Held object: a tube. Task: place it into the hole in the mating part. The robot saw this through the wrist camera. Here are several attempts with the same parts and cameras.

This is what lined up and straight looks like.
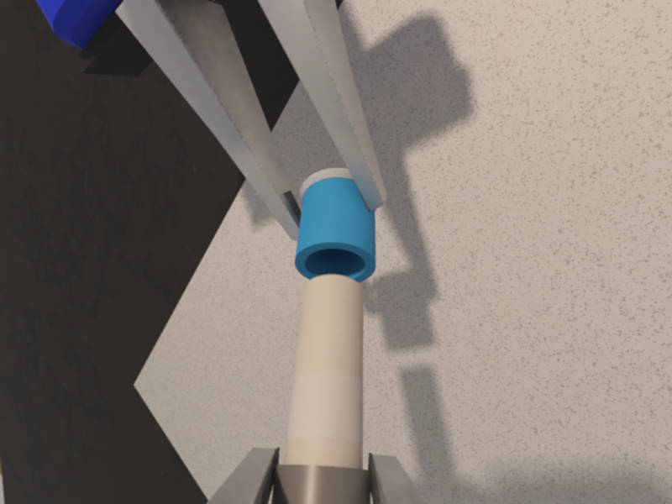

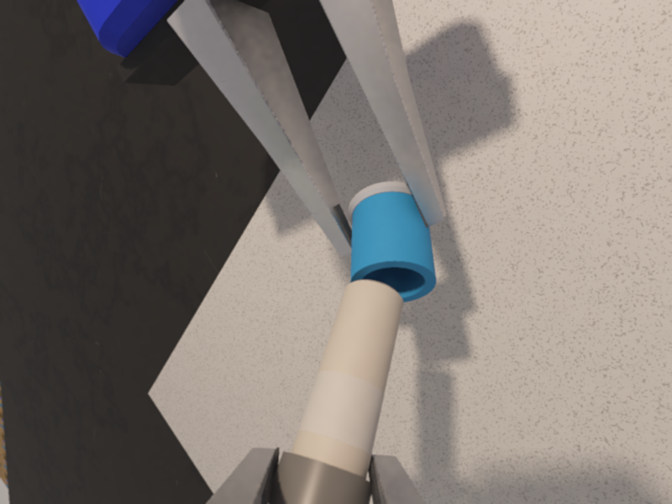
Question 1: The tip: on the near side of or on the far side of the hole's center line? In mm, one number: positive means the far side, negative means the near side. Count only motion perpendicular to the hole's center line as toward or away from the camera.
1
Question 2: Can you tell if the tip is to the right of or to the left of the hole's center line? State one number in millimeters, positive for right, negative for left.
-6
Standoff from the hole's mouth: 3 mm

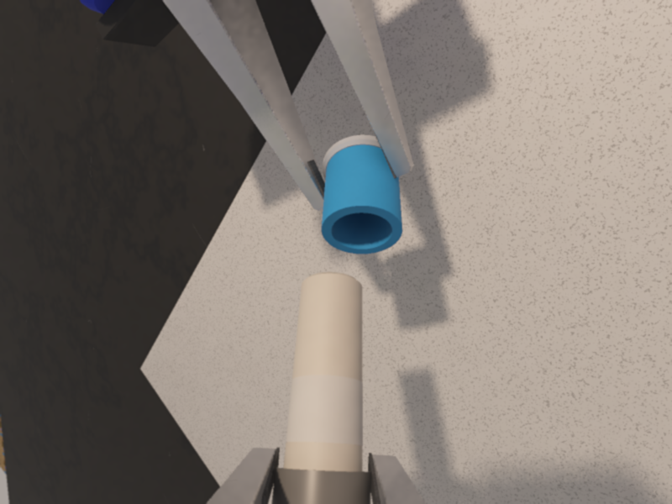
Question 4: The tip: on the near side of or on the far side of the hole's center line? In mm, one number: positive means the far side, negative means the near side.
3
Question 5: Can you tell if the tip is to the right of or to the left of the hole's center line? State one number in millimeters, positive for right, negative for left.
-9
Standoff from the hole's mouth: 18 mm

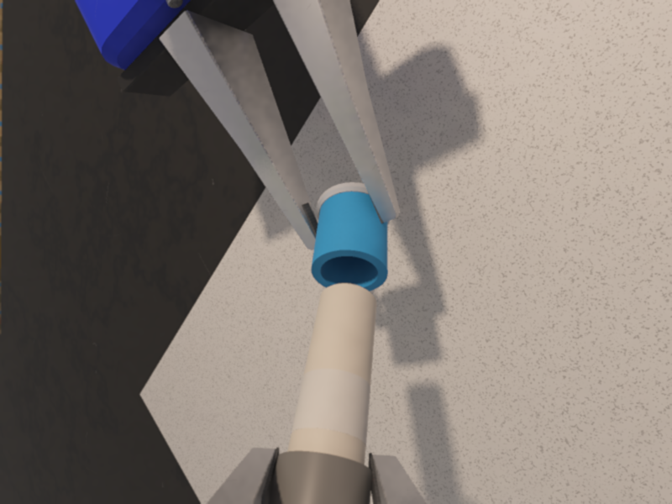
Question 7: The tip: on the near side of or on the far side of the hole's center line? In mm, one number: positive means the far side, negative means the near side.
0
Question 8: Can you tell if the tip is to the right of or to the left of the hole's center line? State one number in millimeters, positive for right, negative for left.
0
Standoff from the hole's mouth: 10 mm

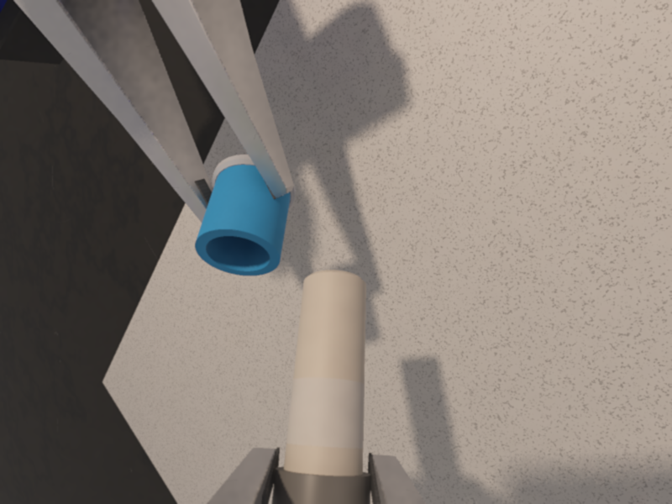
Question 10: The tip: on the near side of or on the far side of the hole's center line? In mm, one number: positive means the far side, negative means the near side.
-7
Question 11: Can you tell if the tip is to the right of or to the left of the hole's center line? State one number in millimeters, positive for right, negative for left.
30
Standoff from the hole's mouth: 9 mm

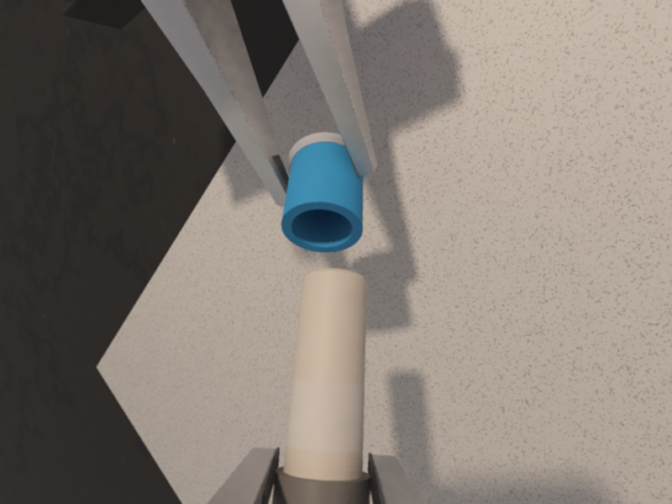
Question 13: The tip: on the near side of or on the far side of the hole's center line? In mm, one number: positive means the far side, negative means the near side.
-2
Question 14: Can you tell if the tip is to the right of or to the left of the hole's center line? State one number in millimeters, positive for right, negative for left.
5
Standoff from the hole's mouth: 19 mm

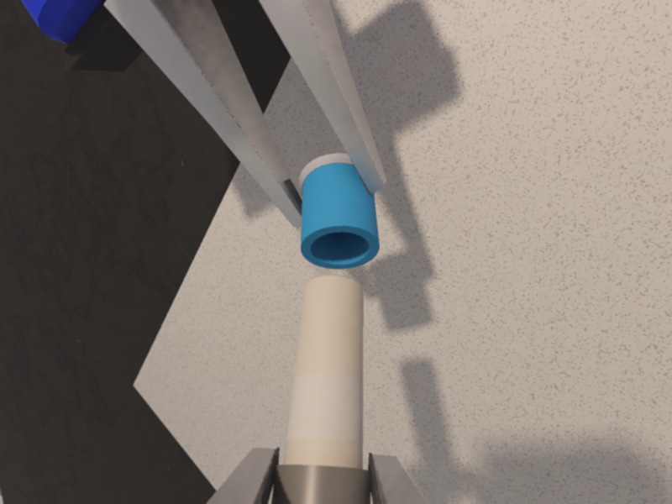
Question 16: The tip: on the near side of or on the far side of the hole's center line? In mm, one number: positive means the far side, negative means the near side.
0
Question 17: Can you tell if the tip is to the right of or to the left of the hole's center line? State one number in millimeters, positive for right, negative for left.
-2
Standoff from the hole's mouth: 14 mm
